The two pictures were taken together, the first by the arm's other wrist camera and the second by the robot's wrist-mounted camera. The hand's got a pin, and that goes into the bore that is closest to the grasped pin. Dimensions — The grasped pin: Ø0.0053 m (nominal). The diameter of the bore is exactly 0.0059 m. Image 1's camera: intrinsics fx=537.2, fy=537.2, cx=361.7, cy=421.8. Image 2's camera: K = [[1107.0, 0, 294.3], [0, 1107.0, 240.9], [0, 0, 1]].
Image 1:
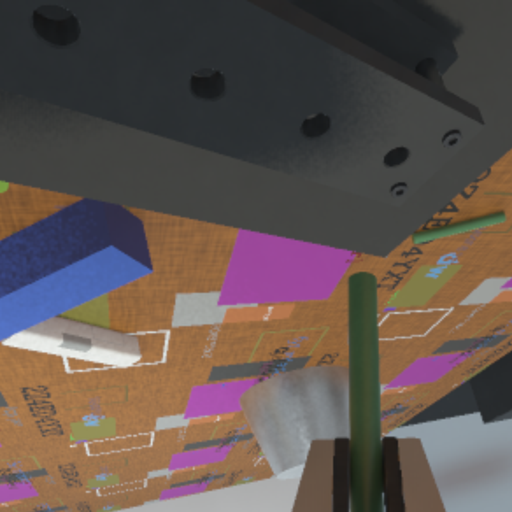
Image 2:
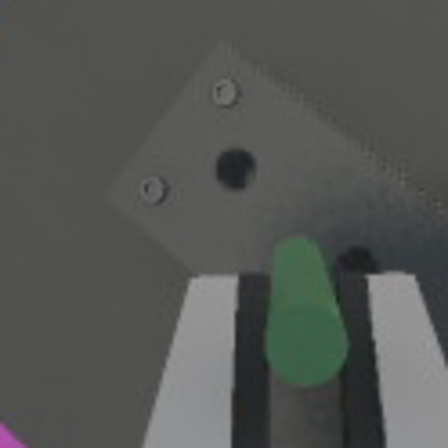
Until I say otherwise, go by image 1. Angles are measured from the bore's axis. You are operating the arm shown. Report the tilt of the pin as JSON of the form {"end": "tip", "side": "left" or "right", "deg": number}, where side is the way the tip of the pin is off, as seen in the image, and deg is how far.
{"end": "tip", "side": "right", "deg": 14}

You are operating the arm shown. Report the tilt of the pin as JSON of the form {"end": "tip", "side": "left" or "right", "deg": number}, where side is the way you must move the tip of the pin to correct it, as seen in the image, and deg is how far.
{"end": "tip", "side": "left", "deg": 14}

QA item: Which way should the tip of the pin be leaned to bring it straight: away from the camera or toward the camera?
The tip should be leaned 8° toward the camera.

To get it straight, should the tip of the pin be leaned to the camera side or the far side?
Lean it 8° to the camera side.

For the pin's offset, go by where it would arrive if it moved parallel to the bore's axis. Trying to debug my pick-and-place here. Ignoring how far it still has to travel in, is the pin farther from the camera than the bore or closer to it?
Farther
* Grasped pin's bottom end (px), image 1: [362, 280]
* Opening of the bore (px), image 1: [316, 127]
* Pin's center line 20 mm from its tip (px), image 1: [364, 381]
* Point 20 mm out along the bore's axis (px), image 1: [343, 215]
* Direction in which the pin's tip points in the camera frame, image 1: [-0.02, -0.95, 0.32]
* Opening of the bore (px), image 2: [356, 269]
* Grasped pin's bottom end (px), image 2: [297, 261]
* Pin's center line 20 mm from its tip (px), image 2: [300, 285]
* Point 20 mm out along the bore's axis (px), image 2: [323, 271]
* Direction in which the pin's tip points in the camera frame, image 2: [-0.01, -0.09, 1.00]
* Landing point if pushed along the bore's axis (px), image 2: [356, 259]
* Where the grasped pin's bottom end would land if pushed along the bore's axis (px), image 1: [316, 132]

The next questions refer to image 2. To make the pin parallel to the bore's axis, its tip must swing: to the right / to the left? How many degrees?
15° right

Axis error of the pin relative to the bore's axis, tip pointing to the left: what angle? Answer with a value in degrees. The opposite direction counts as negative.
15

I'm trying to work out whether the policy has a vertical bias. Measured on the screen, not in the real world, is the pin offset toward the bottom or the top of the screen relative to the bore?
Top

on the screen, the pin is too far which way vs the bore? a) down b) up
b
